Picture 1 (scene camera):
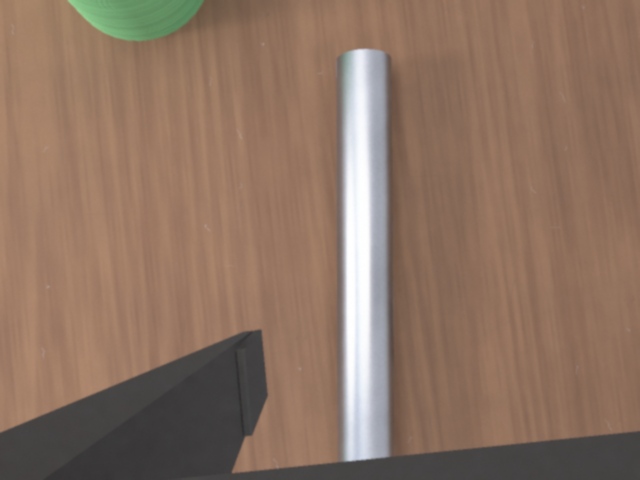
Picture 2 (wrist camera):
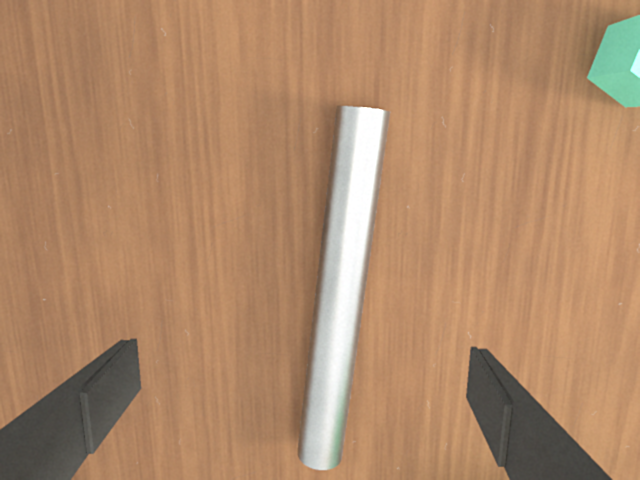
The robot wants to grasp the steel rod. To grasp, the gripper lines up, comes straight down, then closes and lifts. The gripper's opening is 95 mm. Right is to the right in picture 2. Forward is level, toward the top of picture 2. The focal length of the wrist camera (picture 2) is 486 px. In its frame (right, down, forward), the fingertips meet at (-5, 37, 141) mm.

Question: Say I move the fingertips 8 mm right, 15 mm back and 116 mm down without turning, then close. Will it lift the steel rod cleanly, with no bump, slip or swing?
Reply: Yes.

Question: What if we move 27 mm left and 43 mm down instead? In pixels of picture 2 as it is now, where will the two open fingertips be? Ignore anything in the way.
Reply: (114, 306) and (364, 312)

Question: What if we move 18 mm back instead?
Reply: (145, 418) and (463, 428)
